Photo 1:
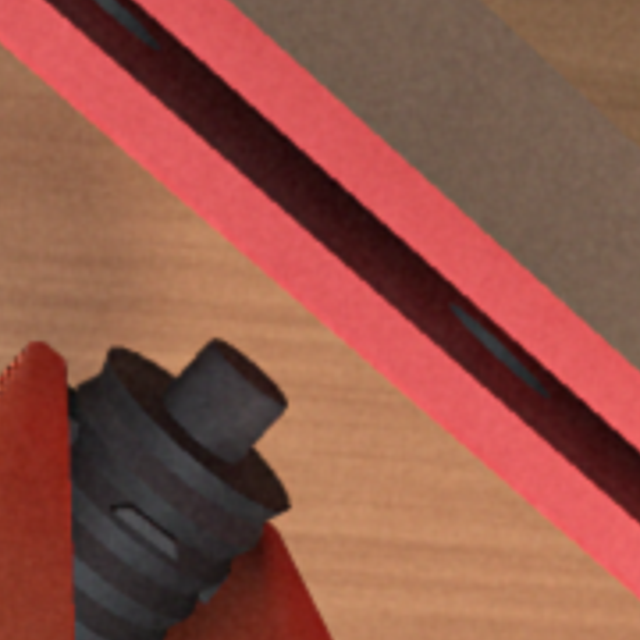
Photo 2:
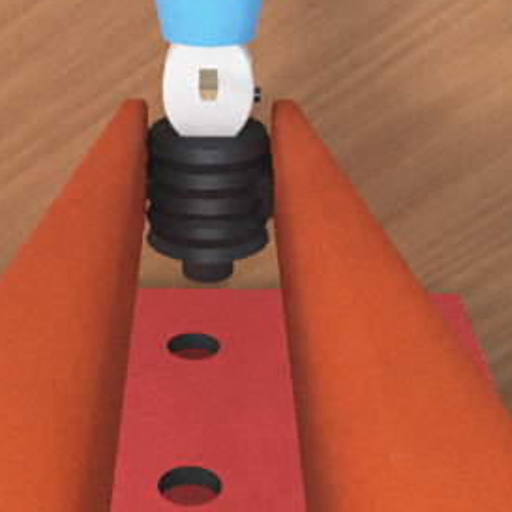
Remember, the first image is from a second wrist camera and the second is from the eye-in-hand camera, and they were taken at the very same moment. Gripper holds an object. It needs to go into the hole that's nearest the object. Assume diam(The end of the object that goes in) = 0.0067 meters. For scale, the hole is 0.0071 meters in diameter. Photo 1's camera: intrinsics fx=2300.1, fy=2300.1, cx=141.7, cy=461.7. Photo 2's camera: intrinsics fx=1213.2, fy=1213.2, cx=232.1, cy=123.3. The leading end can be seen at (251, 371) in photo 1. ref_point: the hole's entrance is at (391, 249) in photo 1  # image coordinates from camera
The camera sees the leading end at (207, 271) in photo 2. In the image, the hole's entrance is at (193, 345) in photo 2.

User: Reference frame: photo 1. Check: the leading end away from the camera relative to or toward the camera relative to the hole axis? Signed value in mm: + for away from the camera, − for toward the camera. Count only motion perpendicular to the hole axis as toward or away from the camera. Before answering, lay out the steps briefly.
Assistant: Photo 1: leading end at (251, 371), hole at (391, 249)
Photo 2: leading end at (207, 271), hole at (193, 345)
Let g be the gap along the axis, d the offset away from photo 1's camera, and s the offset to the right in photo 1
s ≈ -1.3 mm
In photo 1 it looks 11.7 mm out along the axis: 1.0 g - 0.09 d = 11.7
In photo 2 it looks 9.4 mm out along the axis: 0.86 g + 0.49 d - 0.13 s = 9.4
Solving: g = 11.6 mm, d = -1.5 mm
Answer: -1.5
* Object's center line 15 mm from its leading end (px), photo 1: (100, 538)
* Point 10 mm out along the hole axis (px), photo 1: (285, 363)
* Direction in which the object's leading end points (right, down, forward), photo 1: [0.65, -0.72, -0.24]
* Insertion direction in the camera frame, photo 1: [0.66, -0.71, -0.23]
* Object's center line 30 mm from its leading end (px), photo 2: (208, 46)
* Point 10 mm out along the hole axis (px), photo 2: (195, 278)
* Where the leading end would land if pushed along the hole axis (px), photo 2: (205, 351)
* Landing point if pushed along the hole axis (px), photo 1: (375, 237)
